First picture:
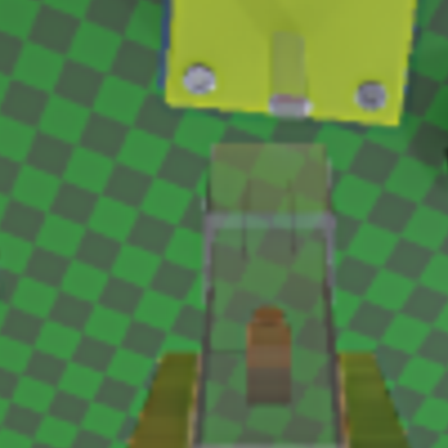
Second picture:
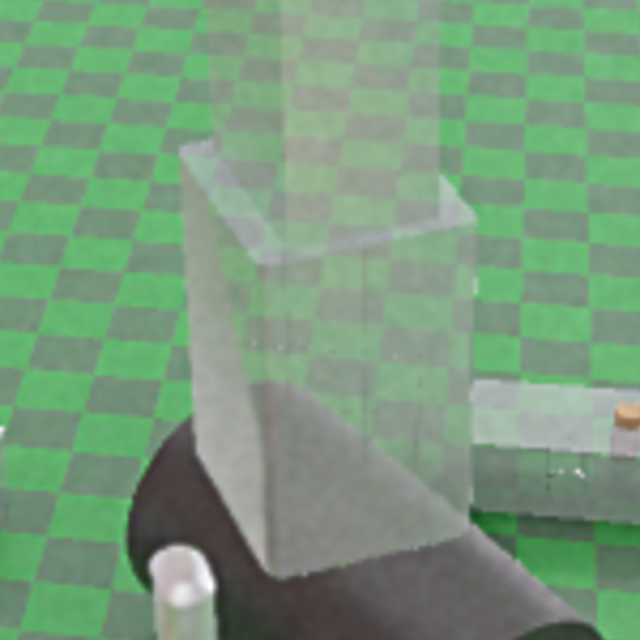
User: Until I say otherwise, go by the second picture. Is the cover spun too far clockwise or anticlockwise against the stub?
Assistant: anticlockwise

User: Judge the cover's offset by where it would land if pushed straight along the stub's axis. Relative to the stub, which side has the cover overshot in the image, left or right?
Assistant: Right

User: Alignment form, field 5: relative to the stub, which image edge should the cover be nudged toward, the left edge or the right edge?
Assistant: Left edge
